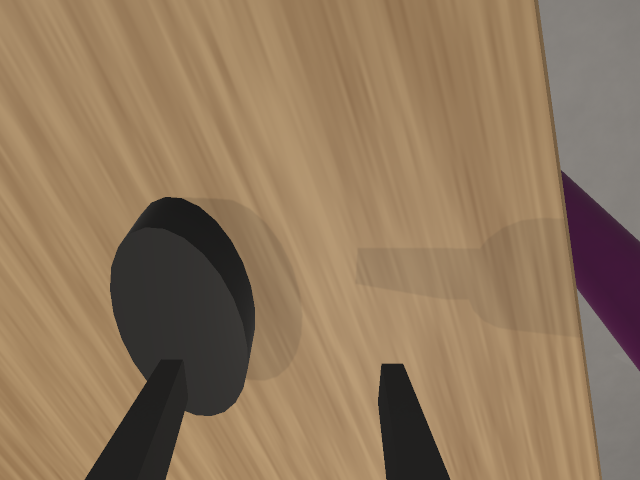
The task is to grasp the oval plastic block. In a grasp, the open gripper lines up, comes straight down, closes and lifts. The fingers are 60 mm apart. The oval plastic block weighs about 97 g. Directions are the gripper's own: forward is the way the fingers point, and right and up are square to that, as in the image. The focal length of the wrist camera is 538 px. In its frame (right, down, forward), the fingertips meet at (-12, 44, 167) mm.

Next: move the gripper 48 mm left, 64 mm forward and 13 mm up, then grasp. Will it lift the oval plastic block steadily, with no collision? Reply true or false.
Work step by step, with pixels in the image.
Open fingertips: (98, 239) and (247, 242)
Their height above the table: 13 mm
Way in: clear.
The fingers overlap it by 15 mm from their tips.
Width at the pads: 43 mm
Once gripped, the pads press on it about 15° from head-on.
Weight: about 97 g
Center of mass: (189, 311), 34 mm horizontally from the middle of where it's gripped
The pads can hold that.
Answer: true

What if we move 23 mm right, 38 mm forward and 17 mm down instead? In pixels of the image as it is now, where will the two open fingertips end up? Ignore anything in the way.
(270, 343) and (425, 346)

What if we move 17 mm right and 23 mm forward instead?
(251, 332) and (423, 335)

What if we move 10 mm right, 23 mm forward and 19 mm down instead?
(232, 375) and (397, 378)
